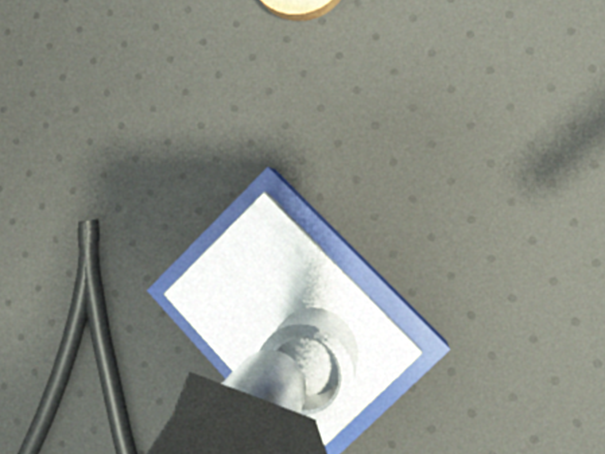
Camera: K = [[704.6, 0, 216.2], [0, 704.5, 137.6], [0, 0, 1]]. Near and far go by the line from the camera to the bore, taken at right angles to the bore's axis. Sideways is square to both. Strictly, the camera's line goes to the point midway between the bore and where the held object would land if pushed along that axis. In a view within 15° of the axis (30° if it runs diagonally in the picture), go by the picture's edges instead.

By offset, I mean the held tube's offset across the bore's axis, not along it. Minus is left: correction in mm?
5.3 mm
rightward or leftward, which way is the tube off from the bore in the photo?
leftward
